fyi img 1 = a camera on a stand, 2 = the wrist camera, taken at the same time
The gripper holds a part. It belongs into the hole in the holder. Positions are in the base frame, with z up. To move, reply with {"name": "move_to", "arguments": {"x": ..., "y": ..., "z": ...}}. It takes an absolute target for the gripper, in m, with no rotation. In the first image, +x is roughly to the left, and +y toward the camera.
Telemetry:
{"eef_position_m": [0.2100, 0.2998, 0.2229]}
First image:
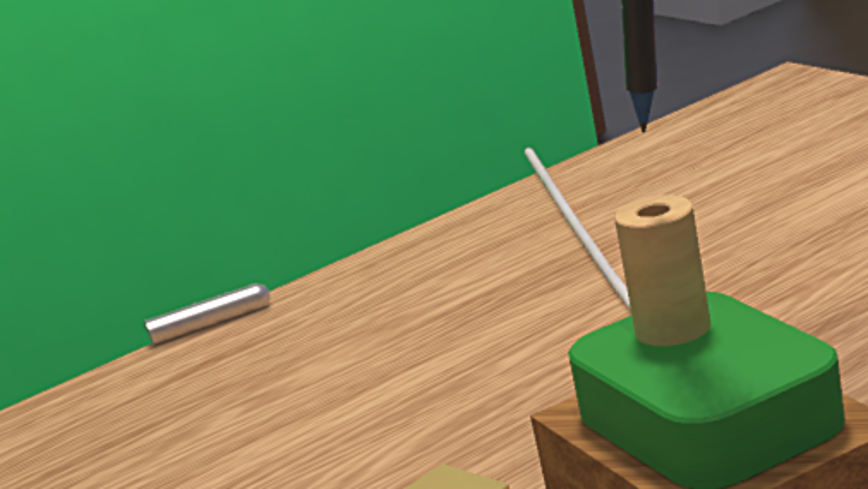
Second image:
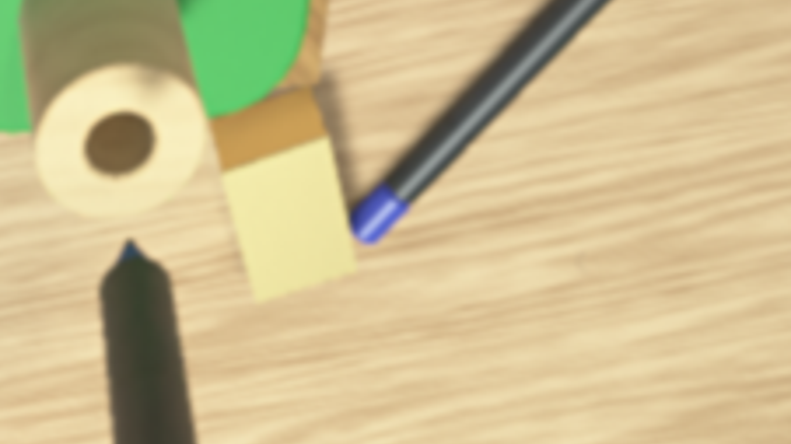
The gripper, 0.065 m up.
{"name": "move_to", "arguments": {"x": 0.2100, "y": 0.2998, "z": 0.2879}}
